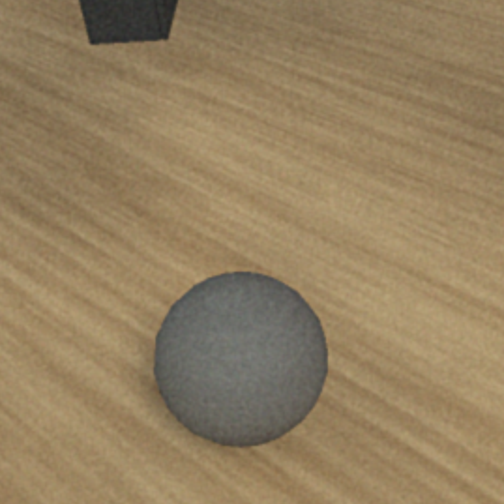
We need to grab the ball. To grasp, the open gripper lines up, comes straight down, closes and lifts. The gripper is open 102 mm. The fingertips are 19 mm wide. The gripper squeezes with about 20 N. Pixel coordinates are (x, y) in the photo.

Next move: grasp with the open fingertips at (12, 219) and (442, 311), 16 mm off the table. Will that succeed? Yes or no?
No
